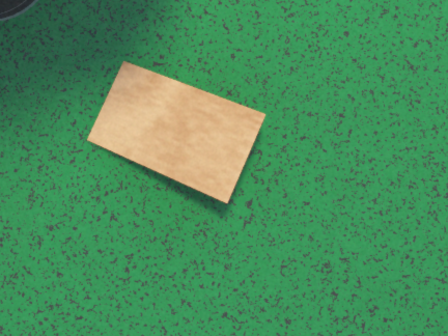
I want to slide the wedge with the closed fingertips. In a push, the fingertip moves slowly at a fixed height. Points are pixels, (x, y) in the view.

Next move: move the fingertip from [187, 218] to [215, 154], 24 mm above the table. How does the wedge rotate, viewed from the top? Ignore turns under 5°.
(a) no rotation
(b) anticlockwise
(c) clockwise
b
